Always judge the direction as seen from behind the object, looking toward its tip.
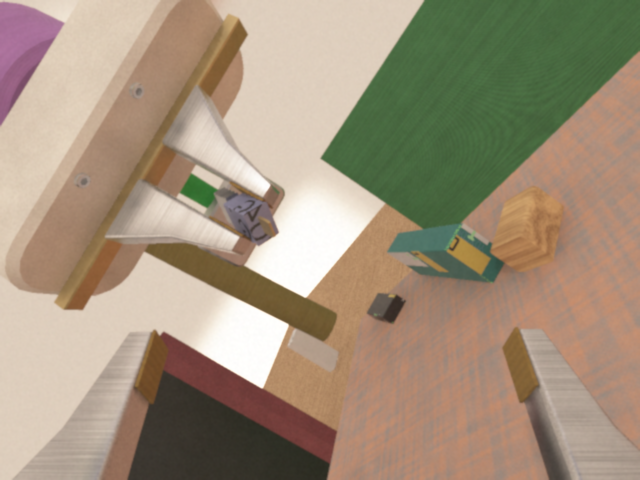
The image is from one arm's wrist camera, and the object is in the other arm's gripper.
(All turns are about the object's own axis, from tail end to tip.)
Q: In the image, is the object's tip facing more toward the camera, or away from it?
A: Toward
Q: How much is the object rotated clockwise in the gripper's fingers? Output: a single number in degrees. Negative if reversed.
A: -31
